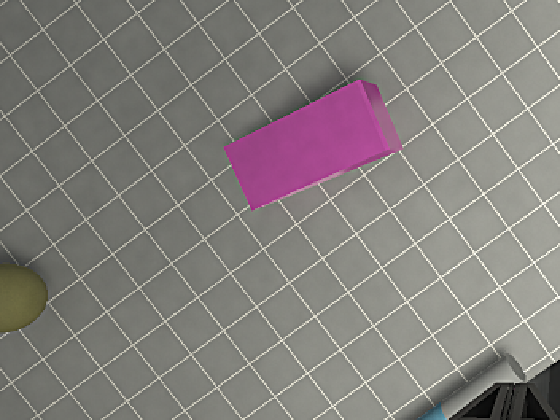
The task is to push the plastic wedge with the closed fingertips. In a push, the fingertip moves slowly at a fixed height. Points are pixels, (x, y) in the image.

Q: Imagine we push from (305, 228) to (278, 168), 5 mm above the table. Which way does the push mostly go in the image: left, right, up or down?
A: up

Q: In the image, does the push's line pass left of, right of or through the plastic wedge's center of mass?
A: Left of it

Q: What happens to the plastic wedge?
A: It slides, and turns clockwise by about 25° (seen from above).
